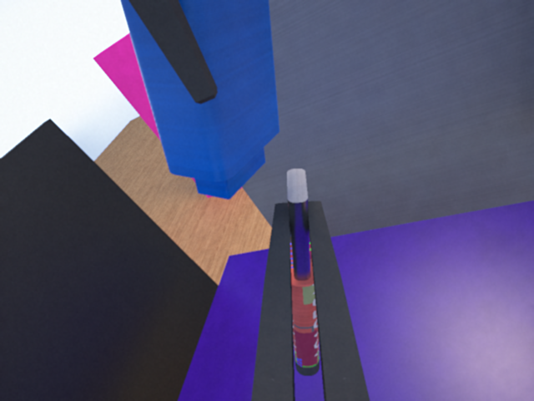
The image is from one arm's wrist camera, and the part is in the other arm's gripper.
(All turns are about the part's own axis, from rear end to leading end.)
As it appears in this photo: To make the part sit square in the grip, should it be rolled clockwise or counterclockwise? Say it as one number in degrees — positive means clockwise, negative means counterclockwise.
-24.0
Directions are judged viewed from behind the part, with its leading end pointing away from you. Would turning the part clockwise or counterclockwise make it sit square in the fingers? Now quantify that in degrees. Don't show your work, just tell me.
Counterclockwise, 24.0 degrees
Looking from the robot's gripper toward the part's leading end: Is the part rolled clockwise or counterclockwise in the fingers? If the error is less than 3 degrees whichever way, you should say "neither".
Clockwise
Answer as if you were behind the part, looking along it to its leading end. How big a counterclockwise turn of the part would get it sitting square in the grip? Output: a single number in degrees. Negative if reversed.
24.0
